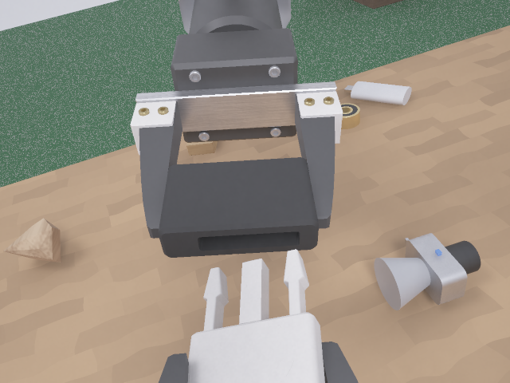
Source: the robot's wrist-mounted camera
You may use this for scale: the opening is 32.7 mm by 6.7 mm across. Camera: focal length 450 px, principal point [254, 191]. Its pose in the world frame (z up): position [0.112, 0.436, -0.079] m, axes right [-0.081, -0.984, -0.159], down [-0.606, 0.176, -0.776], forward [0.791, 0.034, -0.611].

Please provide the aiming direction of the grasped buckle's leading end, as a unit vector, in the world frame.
[0.99, -0.12, 0.12]
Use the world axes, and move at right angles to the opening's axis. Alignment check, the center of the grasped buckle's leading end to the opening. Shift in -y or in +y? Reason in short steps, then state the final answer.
Move right ≈ -1.8 mm, along [-0.05, -0.99, -0.13]
Move away from the camera ≈ -1.9 mm, along [0.09, 0.13, -0.99]
y: -1.8 × -0.99 + -1.9 × 0.13 = 1.5 mm
So: +y
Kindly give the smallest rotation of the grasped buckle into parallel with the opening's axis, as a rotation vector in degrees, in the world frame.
[0, 2, 4]
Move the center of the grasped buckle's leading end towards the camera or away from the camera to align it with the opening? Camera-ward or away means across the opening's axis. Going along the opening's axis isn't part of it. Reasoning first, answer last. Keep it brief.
Leading end at [255, 264], opening at [249, 241]
Gap along the axis ≈ 8.0 mm
Pushed straight in, it lands at [254, 245]
Its miss has a component of 3.9 px away from the camera
Scale that way ≈ 2.03 px/mm
Offset = 3.9 / 2.03 = 1.9 mm
So: Towards
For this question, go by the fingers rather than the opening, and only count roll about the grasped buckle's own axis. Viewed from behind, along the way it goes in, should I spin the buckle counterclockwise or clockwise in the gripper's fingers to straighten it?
clockwise
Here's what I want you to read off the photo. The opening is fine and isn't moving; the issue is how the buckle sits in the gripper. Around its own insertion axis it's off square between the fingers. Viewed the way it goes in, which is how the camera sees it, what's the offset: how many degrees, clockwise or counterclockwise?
21 degrees counterclockwise
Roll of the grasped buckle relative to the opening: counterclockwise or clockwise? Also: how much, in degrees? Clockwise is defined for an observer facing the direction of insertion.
20° counterclockwise
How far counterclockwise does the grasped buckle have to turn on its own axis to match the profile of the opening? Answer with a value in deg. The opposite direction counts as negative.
-20
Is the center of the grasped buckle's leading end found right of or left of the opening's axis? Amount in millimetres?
1.8 mm right
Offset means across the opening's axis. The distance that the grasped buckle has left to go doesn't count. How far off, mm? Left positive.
-1.8 mm
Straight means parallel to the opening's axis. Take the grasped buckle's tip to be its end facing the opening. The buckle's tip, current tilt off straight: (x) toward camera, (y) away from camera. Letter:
x
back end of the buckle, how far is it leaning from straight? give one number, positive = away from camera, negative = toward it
+2°
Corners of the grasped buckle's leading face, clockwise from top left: [209, 269], [296, 249], [303, 260], [218, 279]
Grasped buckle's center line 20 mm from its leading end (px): [254, 323]
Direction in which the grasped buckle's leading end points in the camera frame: [0.02, -0.71, 0.70]
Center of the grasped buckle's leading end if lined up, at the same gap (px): [249, 261]
